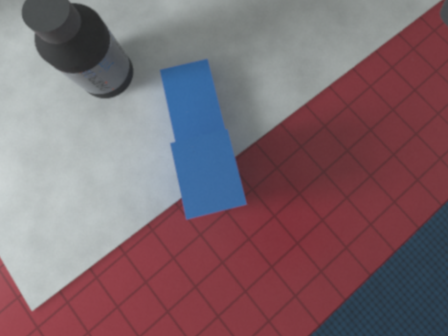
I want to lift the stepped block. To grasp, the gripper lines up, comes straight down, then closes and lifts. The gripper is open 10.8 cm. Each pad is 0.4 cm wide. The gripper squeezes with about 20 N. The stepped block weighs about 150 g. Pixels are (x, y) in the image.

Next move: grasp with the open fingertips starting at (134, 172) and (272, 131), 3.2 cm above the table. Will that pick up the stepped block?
Yes
